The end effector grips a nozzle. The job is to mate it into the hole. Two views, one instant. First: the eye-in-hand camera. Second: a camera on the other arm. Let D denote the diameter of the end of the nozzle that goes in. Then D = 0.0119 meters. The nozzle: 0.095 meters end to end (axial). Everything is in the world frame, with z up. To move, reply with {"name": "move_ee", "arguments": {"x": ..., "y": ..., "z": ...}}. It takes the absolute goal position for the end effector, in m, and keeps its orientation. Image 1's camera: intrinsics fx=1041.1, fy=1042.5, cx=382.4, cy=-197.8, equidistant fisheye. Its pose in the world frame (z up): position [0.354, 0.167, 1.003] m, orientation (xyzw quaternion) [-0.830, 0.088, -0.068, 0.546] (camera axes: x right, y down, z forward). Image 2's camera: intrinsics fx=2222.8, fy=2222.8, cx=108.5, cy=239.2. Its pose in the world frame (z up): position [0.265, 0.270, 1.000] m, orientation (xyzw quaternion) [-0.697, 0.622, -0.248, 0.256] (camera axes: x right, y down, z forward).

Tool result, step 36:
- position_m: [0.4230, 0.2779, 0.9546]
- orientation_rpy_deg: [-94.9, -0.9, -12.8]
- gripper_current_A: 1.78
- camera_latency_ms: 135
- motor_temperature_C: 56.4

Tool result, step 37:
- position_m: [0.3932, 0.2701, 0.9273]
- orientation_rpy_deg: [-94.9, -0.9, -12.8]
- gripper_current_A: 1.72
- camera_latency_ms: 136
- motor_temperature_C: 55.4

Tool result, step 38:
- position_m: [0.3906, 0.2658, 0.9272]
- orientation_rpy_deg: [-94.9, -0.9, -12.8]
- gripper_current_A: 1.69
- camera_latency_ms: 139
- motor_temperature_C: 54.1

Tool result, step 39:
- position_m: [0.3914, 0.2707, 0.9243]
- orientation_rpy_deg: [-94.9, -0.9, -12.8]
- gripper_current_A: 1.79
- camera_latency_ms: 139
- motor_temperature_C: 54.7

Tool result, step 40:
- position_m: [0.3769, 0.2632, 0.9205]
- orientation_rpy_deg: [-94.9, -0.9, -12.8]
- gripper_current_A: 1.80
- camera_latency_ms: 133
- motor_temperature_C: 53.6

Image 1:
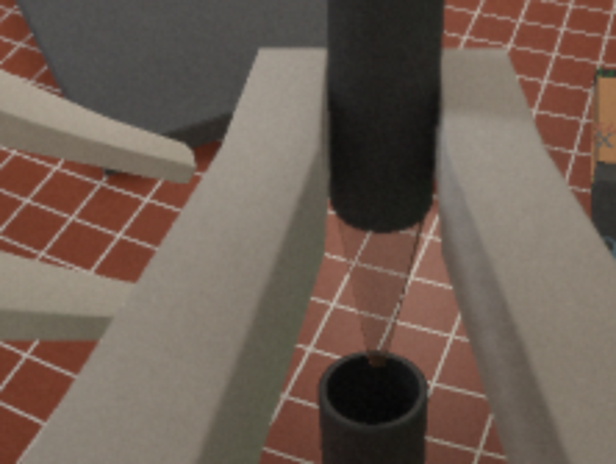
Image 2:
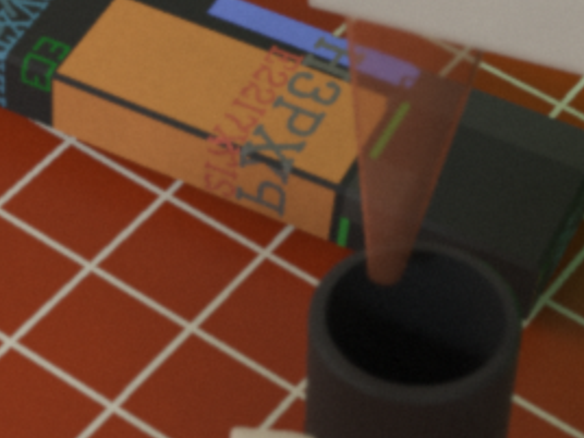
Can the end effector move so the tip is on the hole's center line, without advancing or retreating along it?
{"name": "move_ee", "arguments": {"x": 0.3757, "y": 0.2608, "z": 0.9207}}

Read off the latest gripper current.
1.80 A

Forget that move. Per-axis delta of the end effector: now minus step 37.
[-0.0163, -0.0069, -0.0068]

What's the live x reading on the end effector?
0.3769
